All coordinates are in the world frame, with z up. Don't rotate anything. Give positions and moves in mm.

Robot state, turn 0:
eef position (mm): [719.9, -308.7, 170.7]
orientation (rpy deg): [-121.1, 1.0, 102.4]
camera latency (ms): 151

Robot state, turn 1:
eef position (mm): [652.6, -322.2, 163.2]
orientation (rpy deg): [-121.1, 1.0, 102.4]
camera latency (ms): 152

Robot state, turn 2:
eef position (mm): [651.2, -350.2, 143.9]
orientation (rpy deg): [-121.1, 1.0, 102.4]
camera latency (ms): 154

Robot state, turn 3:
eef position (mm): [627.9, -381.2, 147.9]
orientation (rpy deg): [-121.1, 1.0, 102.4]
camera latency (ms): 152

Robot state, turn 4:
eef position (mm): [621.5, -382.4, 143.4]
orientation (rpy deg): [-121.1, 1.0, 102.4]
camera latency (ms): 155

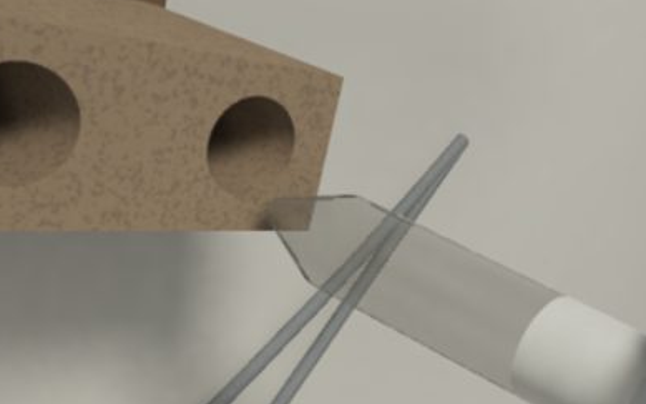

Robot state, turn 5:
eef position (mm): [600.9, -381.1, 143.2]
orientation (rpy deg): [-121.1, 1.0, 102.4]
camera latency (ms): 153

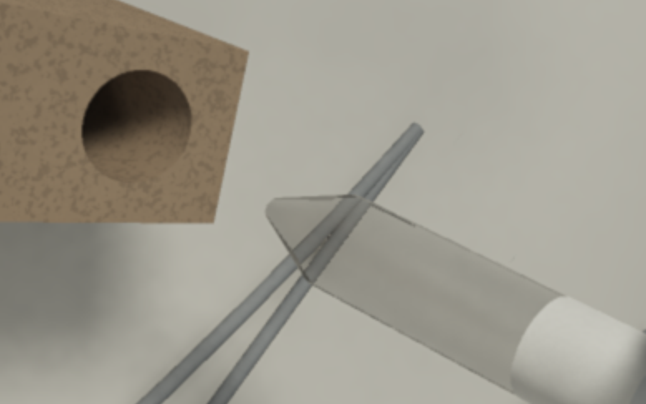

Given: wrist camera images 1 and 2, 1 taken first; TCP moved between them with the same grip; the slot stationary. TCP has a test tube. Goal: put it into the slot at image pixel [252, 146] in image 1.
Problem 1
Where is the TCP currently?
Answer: [600.9, -381.1, 143.2]
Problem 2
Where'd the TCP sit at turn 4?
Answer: [621.5, -382.4, 143.4]
